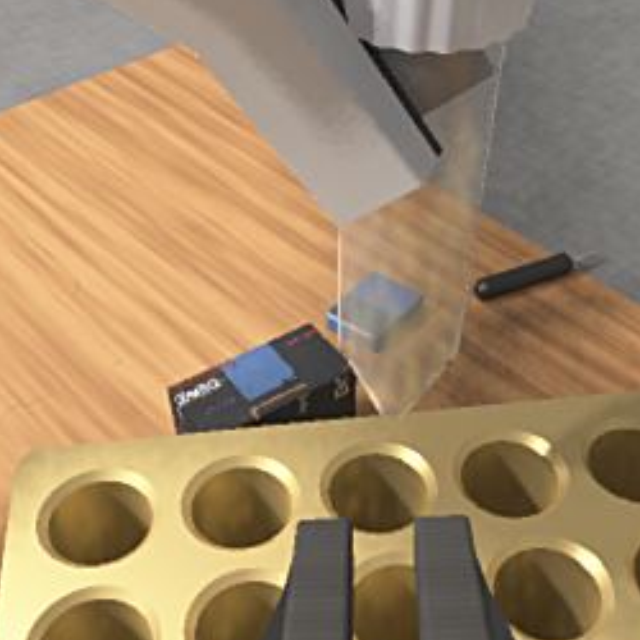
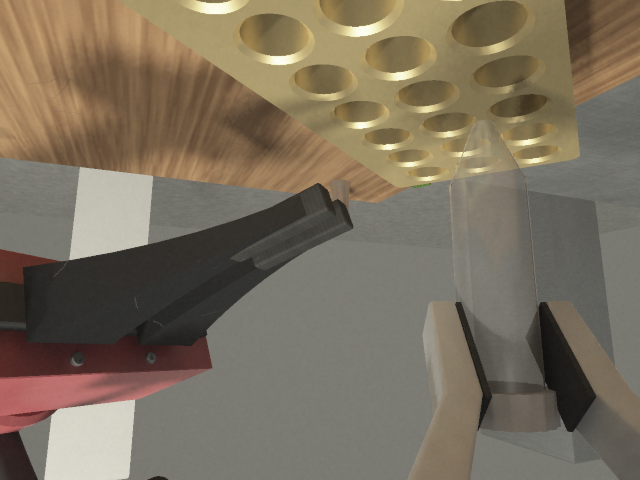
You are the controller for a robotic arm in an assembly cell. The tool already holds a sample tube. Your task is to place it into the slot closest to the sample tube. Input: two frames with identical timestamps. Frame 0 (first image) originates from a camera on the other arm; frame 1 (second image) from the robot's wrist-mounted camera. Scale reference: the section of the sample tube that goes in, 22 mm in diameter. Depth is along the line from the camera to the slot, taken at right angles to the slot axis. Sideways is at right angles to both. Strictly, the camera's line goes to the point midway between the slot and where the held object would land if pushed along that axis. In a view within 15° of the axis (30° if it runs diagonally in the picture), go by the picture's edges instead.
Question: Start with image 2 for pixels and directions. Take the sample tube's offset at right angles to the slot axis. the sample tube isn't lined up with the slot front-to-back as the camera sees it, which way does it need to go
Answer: forward, toward the camera
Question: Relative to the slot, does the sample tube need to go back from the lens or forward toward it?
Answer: Forward toward the lens, 1.7 mm.
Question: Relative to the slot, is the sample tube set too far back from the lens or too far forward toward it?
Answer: Too far back from the lens, 1.7 mm.
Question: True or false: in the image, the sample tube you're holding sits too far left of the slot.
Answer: True
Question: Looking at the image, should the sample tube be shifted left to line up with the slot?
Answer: No
